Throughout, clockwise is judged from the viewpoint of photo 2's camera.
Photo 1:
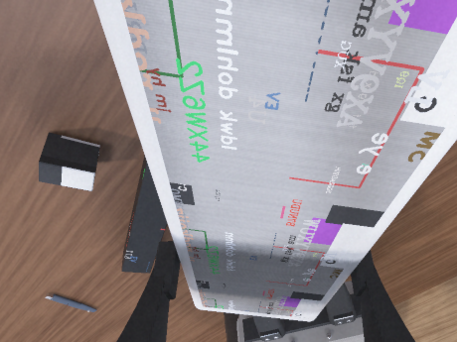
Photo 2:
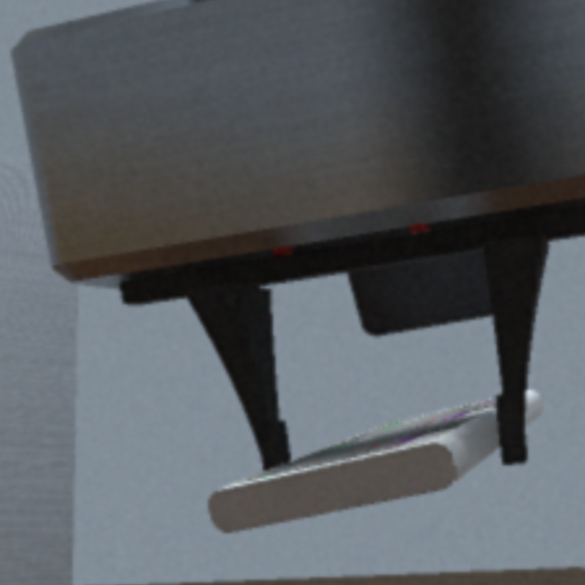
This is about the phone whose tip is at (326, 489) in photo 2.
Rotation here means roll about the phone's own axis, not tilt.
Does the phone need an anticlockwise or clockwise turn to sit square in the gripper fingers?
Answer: Clockwise

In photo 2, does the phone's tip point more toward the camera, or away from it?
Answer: Toward

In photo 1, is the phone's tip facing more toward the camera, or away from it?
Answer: Away
